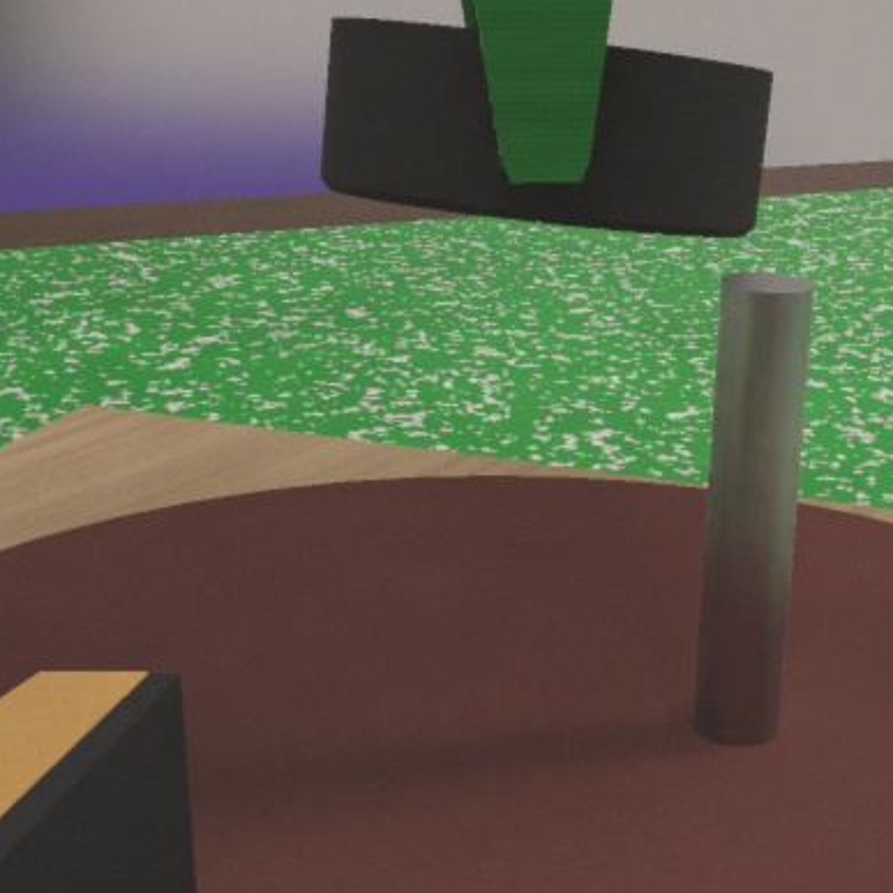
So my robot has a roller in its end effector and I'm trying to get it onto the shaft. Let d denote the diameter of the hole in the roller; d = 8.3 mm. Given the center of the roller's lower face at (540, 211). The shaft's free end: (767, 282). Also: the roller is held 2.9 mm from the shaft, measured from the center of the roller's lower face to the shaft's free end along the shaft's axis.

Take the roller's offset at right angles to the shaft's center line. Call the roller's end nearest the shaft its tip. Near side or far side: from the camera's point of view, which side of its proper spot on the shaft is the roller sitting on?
Far side

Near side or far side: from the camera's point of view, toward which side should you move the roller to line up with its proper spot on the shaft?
Near side

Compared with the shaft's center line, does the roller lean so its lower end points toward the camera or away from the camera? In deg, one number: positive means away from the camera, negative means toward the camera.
-8

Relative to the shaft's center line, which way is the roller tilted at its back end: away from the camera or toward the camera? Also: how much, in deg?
Away, 8°

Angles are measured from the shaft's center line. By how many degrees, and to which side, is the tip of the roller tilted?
3° to the left

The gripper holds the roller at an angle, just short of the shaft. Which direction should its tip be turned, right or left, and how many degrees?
Right, 3 degrees
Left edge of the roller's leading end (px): (323, 186)
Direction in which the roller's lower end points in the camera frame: [-0.12, 0.97, 0.19]
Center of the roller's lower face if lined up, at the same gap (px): (770, 248)
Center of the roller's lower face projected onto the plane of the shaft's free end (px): (539, 243)
